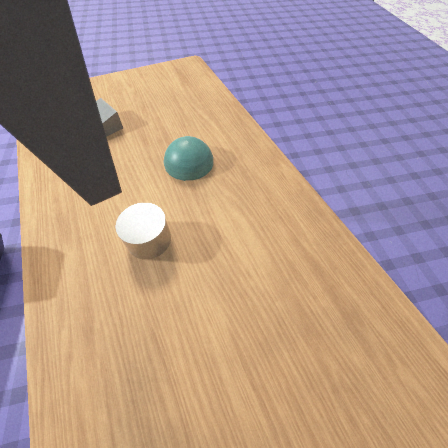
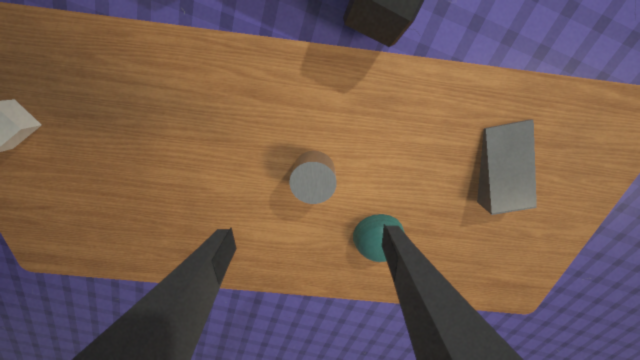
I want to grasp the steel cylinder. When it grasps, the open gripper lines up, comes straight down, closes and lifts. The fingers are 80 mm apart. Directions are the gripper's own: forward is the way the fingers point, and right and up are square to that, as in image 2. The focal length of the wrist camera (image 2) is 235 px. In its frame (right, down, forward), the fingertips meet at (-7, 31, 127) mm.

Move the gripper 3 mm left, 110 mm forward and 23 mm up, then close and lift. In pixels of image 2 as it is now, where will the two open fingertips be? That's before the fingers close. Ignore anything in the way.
(266, 141) and (352, 138)

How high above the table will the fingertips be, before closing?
9 mm

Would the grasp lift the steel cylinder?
No.

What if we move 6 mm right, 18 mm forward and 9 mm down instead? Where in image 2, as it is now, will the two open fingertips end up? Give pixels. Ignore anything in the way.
(256, 231) and (384, 228)

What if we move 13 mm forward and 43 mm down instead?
(252, 276) and (372, 274)
